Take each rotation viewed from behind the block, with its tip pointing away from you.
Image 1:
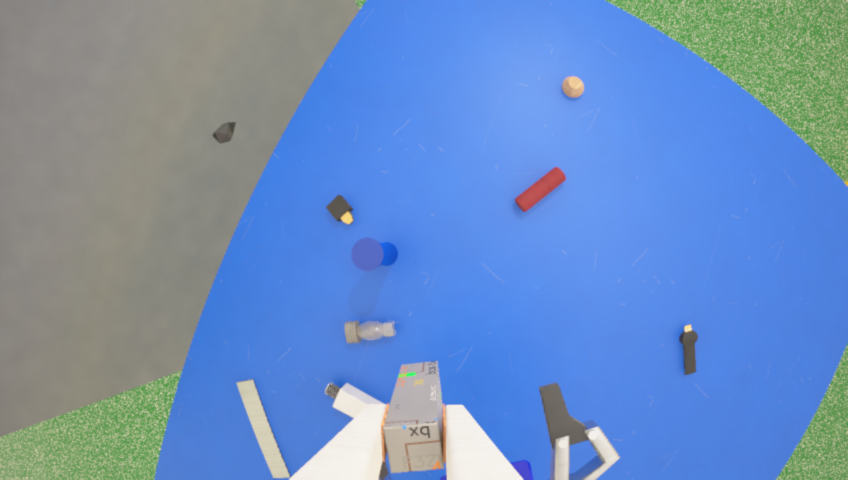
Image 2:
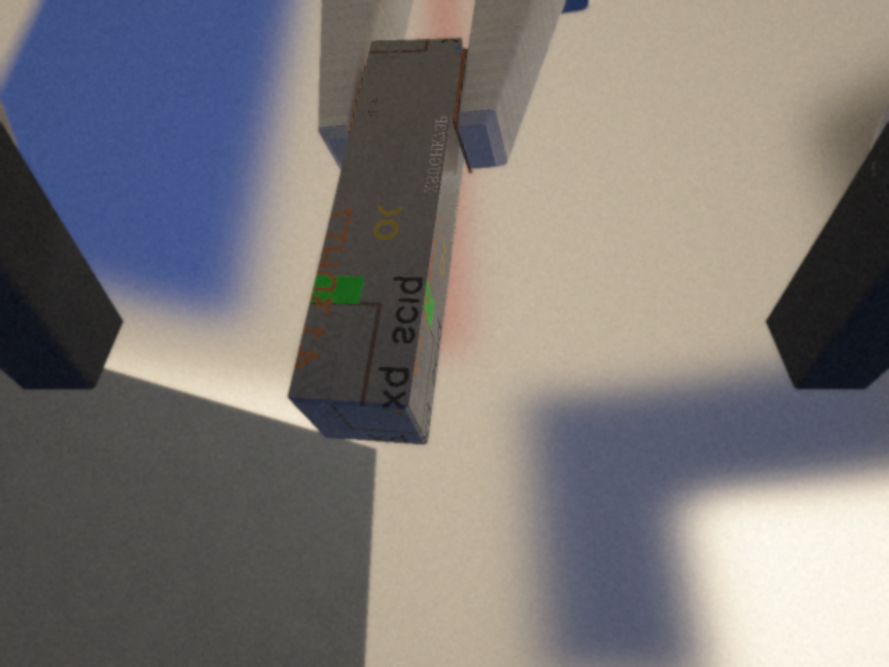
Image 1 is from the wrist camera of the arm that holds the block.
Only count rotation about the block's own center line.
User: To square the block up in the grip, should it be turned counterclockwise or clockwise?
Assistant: Clockwise
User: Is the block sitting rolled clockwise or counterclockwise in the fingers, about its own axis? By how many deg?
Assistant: 7.2 deg counterclockwise
